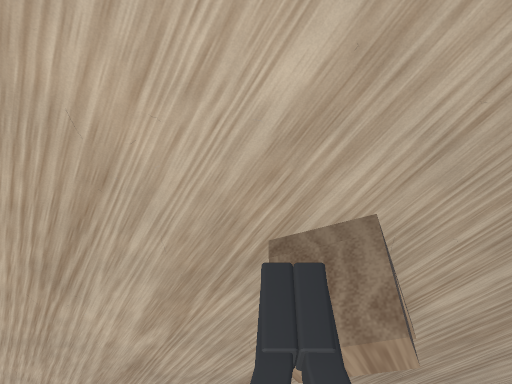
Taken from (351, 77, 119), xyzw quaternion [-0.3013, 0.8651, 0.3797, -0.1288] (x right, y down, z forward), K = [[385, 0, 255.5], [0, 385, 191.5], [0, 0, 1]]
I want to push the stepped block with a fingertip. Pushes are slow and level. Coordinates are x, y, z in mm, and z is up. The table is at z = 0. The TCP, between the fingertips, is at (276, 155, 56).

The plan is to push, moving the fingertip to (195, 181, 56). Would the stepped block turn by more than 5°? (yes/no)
yes

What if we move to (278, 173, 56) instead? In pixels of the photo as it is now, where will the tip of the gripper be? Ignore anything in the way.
(251, 293)

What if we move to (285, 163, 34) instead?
(252, 222)

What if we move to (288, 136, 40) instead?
(300, 190)

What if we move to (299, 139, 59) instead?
(266, 230)

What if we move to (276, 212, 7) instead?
(207, 235)

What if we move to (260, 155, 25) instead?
(317, 218)

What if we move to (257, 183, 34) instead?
(276, 271)
